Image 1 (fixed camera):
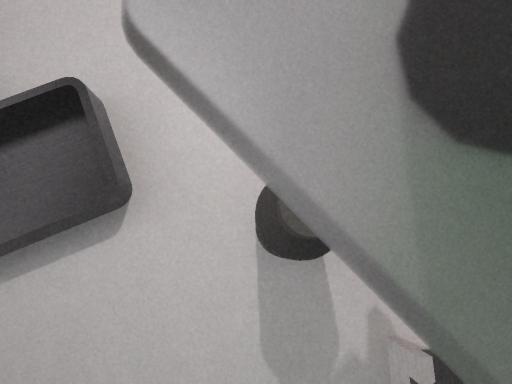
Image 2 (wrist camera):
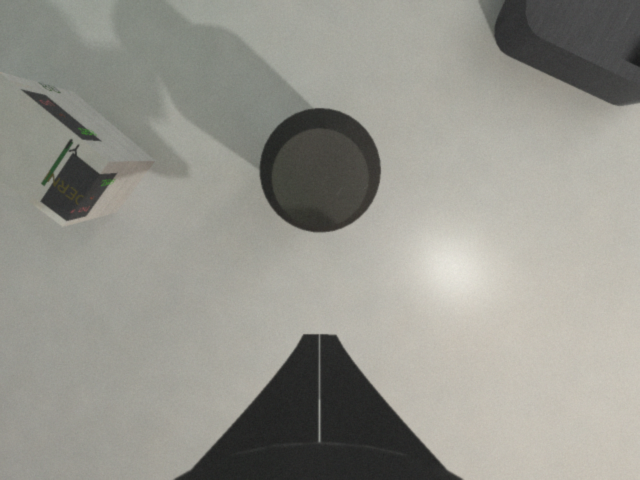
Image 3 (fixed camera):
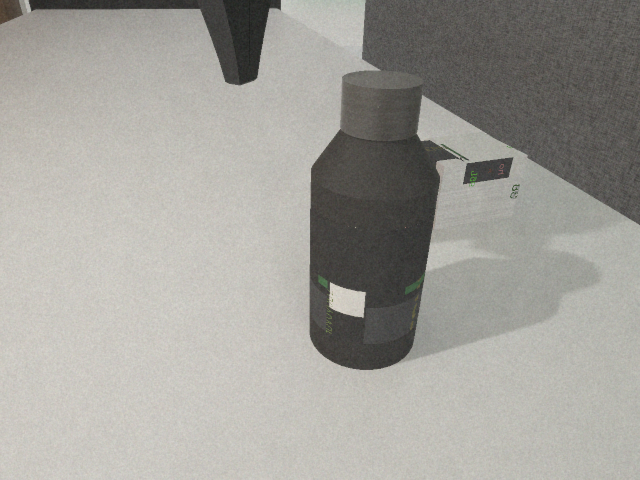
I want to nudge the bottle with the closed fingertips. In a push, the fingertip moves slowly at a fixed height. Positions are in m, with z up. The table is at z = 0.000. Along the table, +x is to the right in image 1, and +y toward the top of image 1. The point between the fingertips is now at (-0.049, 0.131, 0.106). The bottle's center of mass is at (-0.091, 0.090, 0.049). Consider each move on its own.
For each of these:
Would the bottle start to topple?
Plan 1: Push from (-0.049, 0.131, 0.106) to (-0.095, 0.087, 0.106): Yes.
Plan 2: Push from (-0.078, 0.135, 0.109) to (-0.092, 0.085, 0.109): Yes.
